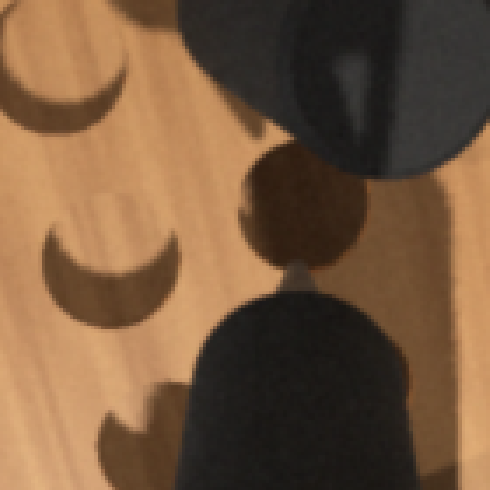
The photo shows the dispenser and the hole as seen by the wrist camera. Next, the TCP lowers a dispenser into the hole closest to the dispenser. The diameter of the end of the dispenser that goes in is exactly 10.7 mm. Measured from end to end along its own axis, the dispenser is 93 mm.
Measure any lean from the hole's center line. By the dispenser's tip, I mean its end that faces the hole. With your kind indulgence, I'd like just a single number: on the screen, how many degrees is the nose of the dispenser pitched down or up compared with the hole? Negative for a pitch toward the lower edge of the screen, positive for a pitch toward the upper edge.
+5°
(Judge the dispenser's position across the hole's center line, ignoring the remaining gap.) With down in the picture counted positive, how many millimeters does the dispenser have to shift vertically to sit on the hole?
-3.3 mm
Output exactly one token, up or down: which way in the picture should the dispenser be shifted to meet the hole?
up
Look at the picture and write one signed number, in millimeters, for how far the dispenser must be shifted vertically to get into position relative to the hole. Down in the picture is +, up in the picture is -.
-3.3 mm
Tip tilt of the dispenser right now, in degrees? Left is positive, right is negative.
-11°
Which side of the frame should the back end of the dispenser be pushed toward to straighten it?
Right
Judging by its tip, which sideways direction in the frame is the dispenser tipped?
Right
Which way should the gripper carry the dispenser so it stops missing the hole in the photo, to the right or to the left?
It should carry it to the right.
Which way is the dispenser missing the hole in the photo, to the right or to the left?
It's missing it to the left.
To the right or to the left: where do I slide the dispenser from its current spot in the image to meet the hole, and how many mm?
To the right, 4.3 mm
